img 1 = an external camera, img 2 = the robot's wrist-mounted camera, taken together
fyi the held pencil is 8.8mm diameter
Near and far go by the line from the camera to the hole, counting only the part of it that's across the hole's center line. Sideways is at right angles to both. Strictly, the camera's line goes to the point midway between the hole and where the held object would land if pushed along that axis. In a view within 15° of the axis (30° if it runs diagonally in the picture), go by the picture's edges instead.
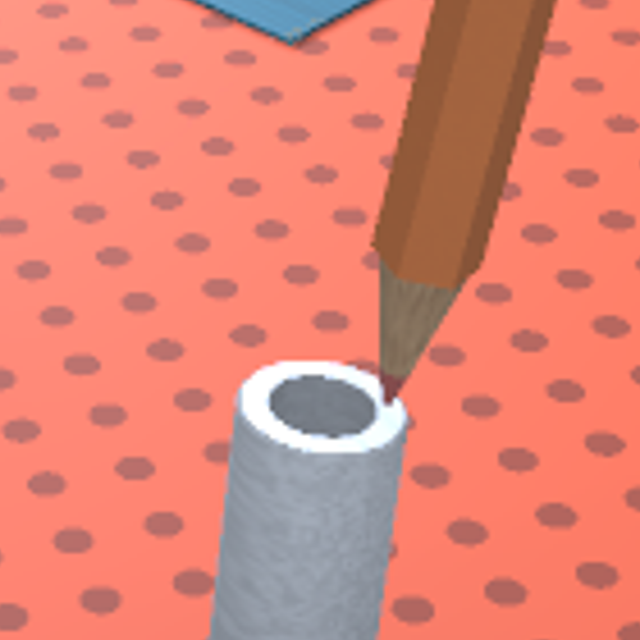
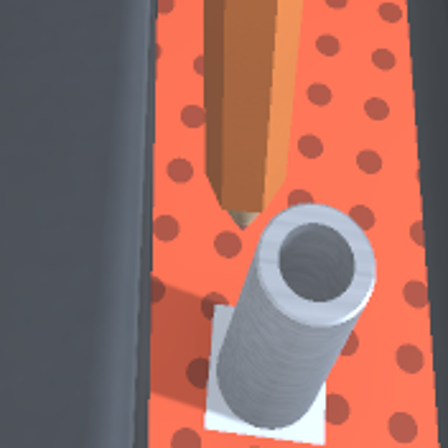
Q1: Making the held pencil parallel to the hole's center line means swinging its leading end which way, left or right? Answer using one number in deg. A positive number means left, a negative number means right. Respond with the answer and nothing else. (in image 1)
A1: -6
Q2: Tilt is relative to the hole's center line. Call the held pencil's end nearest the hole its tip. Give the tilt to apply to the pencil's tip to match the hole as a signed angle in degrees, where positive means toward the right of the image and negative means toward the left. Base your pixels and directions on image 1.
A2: +6°
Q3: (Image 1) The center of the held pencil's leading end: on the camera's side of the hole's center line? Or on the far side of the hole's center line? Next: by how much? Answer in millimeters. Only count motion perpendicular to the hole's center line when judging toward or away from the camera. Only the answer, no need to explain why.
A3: Camera's side, 8 mm
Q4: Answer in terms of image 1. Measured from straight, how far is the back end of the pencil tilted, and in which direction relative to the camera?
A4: 4°, toward the camera
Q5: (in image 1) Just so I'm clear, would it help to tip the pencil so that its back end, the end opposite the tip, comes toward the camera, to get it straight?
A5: No
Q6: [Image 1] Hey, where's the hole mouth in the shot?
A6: (322, 406)
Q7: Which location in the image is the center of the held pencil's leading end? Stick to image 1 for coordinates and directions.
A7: (386, 402)
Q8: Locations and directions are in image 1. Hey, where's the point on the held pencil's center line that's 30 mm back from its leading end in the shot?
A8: (467, 101)
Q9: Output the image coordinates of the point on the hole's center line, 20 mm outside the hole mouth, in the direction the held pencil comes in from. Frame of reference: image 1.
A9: (348, 205)
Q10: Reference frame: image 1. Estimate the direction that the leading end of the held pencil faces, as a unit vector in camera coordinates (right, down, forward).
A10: [-0.10, 0.84, 0.54]
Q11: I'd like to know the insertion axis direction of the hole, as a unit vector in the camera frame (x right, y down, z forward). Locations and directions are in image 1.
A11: [-0.02, 0.89, 0.46]
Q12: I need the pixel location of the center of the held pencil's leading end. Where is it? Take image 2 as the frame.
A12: (242, 226)
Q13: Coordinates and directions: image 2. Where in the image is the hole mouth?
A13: (316, 261)
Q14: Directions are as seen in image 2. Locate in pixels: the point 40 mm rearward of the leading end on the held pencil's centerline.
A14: (249, 75)
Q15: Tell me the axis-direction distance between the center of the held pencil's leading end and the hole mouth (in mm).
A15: 7 mm
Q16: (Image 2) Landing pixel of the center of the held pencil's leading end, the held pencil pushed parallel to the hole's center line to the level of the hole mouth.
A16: (235, 249)
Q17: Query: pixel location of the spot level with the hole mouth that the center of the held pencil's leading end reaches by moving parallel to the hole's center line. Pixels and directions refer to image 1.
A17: (376, 472)
